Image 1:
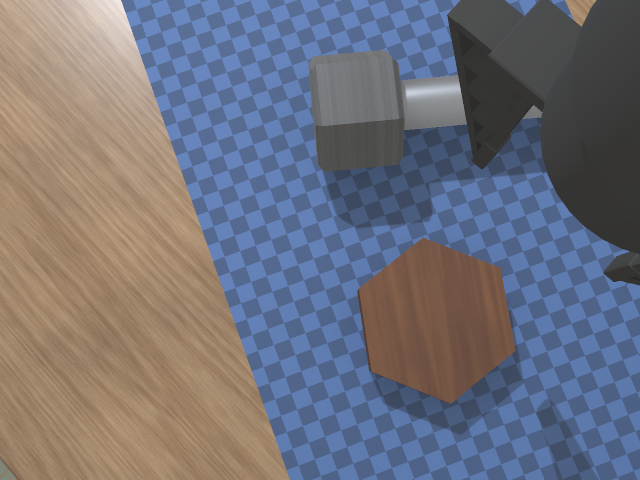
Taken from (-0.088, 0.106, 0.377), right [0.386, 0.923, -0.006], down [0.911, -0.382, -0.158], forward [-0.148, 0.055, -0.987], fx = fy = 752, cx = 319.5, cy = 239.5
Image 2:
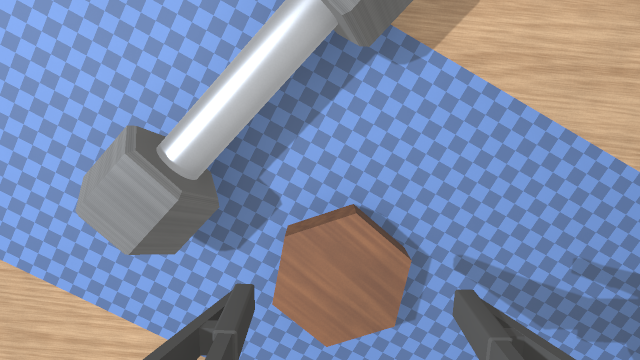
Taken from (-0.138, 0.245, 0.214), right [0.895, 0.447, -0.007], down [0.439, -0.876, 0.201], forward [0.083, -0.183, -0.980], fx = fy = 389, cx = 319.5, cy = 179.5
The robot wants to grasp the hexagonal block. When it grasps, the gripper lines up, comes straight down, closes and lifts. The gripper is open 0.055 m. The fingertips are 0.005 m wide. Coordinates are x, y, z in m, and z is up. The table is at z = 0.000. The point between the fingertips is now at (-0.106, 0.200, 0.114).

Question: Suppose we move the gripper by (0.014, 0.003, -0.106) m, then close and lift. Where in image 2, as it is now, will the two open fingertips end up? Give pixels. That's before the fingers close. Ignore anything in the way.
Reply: (313, 207) and (414, 209)

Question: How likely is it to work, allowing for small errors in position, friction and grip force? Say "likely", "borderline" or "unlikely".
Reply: unlikely
